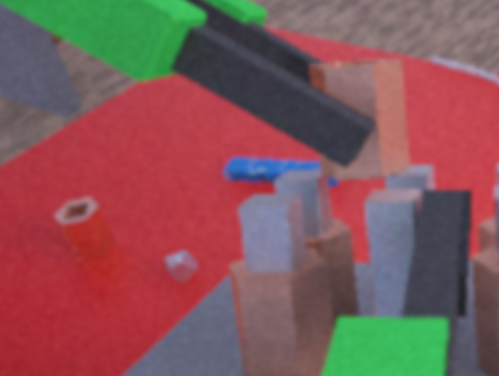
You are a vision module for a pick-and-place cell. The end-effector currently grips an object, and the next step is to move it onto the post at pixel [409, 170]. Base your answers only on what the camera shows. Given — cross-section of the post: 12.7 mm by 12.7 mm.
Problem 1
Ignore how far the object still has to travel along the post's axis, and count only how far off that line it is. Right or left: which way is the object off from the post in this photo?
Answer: It's off to the left.

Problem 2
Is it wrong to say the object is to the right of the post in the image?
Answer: Yes
